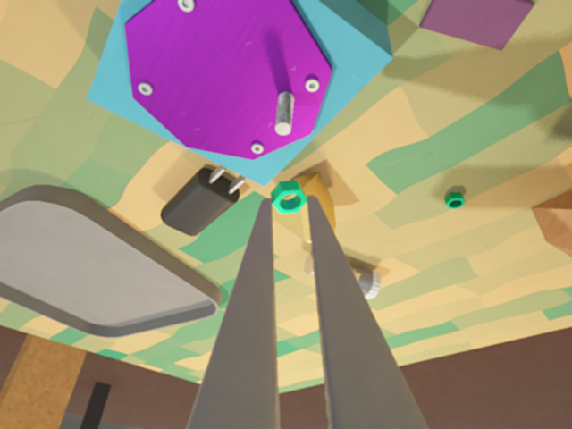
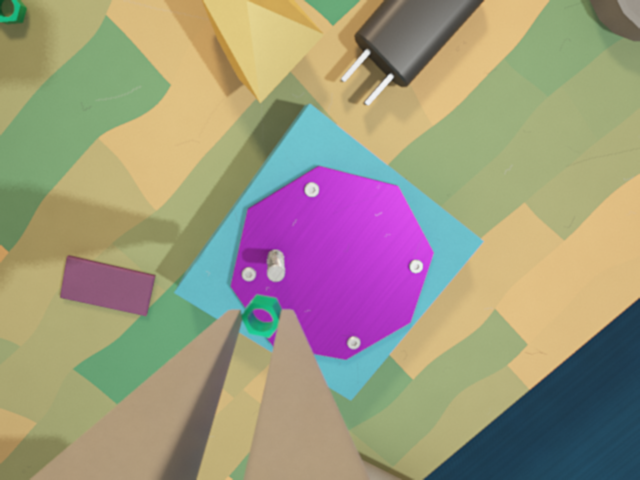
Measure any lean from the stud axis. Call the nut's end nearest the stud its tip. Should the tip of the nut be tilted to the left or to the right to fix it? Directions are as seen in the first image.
The tip should be tilted to the right.
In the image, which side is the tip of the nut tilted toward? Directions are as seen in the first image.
Left
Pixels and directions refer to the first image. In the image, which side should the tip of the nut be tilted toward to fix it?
Right
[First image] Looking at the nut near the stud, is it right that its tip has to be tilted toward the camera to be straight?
Yes
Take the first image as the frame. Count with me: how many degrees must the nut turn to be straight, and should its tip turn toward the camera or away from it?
6 degrees, toward the camera.
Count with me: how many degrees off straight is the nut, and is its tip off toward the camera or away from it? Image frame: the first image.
6 degrees, away from the camera.
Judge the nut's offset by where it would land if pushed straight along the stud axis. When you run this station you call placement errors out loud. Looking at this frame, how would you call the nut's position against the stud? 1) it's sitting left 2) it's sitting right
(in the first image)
2
